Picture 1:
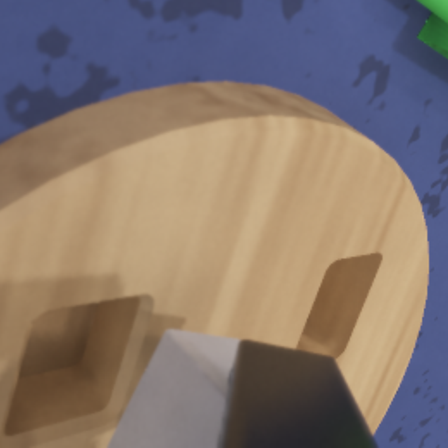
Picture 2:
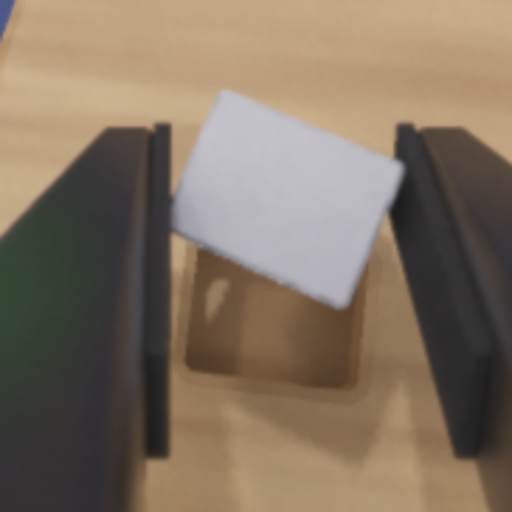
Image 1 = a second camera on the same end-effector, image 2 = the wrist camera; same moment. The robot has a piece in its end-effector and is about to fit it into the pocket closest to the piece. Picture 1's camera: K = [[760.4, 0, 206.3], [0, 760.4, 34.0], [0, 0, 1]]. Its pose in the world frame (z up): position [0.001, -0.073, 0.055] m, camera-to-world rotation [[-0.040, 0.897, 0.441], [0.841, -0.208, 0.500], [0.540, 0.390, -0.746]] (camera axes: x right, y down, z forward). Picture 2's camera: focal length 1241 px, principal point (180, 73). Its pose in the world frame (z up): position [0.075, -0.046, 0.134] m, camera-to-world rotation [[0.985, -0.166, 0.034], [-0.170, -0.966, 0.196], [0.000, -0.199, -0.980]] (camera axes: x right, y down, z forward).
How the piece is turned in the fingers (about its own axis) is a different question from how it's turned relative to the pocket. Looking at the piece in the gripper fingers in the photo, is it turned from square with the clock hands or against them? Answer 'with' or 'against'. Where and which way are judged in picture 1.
with
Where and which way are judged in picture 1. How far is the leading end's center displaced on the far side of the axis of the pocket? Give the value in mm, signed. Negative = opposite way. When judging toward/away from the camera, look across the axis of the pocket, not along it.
5.9
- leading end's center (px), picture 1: (173, 394)
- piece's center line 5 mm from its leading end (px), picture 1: (193, 420)
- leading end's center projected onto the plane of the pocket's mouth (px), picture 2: (283, 221)
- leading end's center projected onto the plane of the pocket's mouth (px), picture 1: (145, 354)
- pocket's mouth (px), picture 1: (78, 372)
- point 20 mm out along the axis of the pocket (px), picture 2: (293, 310)
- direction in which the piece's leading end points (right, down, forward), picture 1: [-0.55, -0.28, 0.79]
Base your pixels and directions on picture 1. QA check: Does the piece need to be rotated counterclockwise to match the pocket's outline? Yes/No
Yes
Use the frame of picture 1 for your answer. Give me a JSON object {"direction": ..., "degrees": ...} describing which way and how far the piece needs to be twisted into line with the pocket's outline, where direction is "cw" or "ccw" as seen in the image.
{"direction": "ccw", "degrees": 17.2}
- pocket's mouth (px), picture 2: (278, 312)
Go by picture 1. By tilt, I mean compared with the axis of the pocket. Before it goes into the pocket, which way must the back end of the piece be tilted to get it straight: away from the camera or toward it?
The back end must be tilted 6.0° away from the camera.
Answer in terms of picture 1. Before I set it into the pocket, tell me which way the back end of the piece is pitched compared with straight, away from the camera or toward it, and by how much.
Toward the camera by 6.0°
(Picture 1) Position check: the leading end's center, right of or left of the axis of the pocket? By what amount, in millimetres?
right, 8.6 mm
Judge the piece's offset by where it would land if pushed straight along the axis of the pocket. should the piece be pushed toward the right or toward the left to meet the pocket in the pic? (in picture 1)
toward the left
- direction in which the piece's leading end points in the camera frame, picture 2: [0.11, 0.19, 0.98]
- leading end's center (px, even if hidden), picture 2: (289, 215)
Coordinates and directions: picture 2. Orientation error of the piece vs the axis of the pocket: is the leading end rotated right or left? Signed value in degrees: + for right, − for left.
6.6
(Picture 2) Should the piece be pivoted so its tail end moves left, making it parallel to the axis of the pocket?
no
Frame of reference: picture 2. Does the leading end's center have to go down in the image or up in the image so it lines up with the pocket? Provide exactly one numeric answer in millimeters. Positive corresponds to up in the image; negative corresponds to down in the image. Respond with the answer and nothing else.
-10.4
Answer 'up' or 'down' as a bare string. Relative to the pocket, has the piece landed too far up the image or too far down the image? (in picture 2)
up
